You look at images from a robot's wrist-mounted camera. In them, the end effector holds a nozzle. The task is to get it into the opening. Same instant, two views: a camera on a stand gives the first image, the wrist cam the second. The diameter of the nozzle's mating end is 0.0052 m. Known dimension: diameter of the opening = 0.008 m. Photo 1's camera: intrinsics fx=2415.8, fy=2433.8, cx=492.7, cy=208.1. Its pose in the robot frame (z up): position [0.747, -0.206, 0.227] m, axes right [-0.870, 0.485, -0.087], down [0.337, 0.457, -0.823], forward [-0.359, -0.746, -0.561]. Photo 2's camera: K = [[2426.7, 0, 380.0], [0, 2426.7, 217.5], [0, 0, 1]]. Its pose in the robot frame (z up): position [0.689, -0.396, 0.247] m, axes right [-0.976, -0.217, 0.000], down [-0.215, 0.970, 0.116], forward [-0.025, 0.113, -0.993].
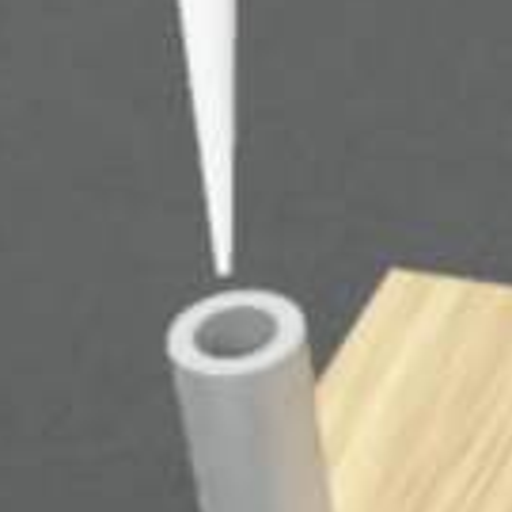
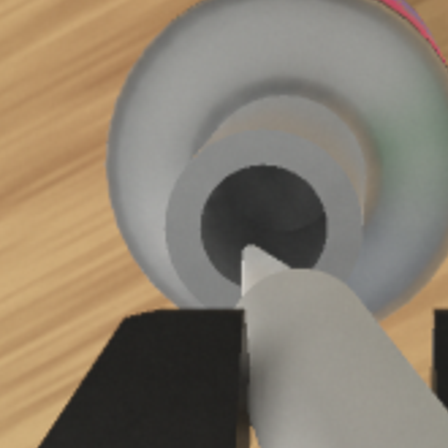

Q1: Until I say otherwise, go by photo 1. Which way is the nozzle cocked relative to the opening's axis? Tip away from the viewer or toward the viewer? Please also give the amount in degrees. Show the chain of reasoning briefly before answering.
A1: If it were straight, the nozzle would be seen about 55° from end-on
It's seen about 59° from end-on
Its tail end leans 59 - 55 = 4° away from the viewer, so its tip points toward the viewer
=> Toward, 4°
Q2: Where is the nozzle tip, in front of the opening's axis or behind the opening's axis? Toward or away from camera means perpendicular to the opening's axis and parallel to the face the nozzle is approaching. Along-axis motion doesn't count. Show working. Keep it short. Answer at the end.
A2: Tip at (224, 270), opening at (235, 332)
Gap along the axis ≈ 7.4 mm
Pushed straight in, it lands at (236, 337)
Its miss has a component of 5.0 px toward the viewer
Scale that way ≈ 6.52 px/mm
Offset = 5.0 / 6.52 = 0.8 mm
=> In front
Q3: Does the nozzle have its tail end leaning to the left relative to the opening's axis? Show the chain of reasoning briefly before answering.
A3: Tip at (224, 270)
20 mm back along its center line: (211, 68)
If it were straight, that would be at (188, 78)
The difference has a component of 24.6 px to the right
At about 11.84 px/mm, that's 24.6 / 11.84 = 2.1 mm
Its tail end leans asin(2.1 / 20) = 6° that way, so its tip points to the left
=> No
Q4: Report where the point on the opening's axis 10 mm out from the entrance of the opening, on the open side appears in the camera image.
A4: (219, 242)
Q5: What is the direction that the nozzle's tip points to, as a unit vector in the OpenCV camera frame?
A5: [0.00, 0.87, 0.49]
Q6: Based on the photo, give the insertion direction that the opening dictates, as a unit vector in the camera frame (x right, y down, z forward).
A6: [0.09, 0.82, 0.56]
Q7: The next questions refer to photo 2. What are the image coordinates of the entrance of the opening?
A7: (263, 228)
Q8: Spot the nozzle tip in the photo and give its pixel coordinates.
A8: (251, 253)
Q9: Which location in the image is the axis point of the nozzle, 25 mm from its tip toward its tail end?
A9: (286, 317)
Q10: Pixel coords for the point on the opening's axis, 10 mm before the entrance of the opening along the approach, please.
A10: (255, 248)
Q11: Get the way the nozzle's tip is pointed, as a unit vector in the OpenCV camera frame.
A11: [-0.12, -0.11, 0.99]
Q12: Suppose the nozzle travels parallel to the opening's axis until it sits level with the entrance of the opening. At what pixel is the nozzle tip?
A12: (257, 238)
